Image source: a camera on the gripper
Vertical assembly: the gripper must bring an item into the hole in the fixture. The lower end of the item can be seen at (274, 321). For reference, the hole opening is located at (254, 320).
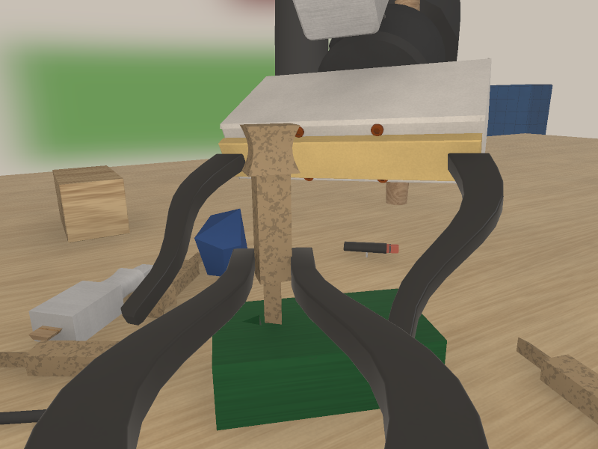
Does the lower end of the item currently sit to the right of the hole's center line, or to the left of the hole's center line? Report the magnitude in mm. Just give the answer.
right, 6.1 mm
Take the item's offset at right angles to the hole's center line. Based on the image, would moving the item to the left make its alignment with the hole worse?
No
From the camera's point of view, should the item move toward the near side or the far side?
Toward the far side.
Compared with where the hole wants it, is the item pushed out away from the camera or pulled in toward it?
Pulled in
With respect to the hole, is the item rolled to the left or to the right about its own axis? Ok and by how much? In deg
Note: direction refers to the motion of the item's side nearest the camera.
right, 7.4°
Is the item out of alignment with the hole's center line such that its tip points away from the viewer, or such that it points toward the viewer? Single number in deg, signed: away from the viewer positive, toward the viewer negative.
0.0
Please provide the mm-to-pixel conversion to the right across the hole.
3.3
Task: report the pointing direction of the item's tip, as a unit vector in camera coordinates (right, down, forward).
[0.01, 0.96, 0.28]
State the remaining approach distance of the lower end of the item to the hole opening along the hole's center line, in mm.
0.9 mm
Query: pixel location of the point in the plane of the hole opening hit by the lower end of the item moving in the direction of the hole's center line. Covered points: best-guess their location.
(274, 323)
